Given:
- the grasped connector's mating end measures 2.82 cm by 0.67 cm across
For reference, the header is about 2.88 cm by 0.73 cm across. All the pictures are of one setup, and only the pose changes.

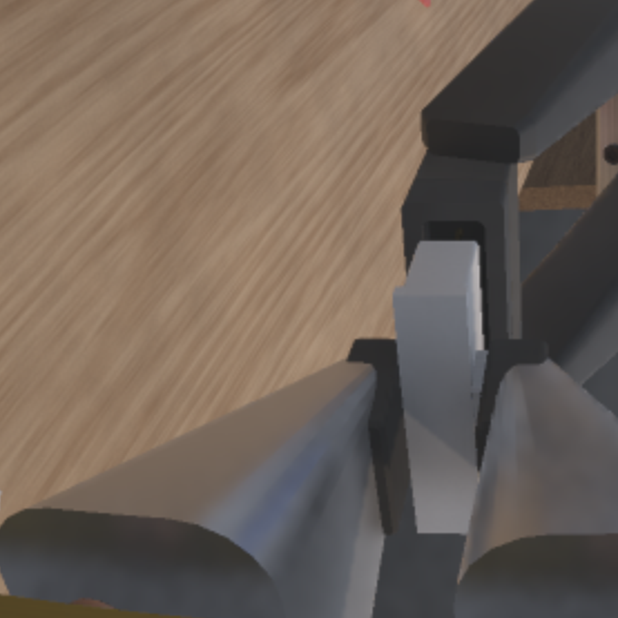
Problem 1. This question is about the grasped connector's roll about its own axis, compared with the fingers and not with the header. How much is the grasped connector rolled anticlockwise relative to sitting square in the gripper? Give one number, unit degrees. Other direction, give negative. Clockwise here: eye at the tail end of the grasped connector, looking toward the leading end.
0
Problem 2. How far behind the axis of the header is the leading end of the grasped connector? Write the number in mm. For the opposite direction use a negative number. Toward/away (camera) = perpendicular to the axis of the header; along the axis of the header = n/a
0.0
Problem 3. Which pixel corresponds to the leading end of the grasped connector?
[454, 351]
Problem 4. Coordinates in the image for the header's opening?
[459, 332]
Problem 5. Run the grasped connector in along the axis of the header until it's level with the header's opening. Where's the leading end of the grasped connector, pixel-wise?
[459, 332]
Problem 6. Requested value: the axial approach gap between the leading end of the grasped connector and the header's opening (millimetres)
4.6 mm

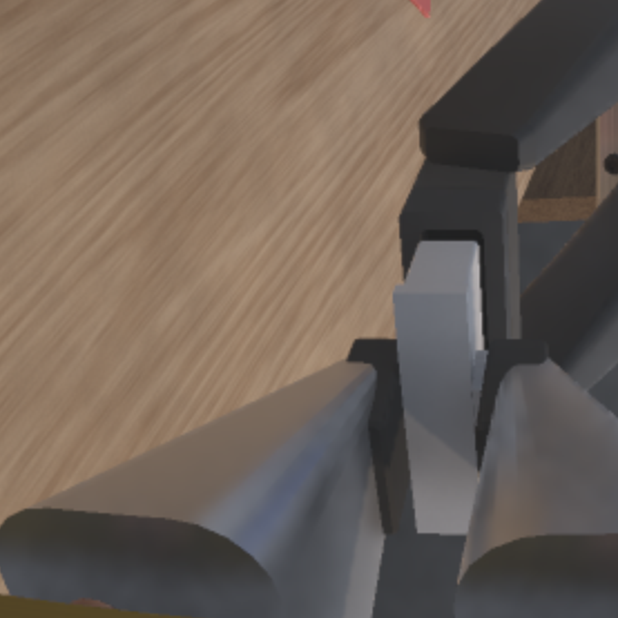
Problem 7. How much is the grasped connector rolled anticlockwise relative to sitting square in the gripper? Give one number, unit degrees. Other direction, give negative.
0
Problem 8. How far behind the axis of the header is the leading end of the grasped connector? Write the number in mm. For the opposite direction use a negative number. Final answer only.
-0.2
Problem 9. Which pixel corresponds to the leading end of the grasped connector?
[454, 352]
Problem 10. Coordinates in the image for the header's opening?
[457, 342]
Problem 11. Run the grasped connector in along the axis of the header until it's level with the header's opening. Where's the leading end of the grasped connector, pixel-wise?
[457, 340]
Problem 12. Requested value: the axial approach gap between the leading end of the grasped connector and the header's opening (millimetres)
2.7 mm
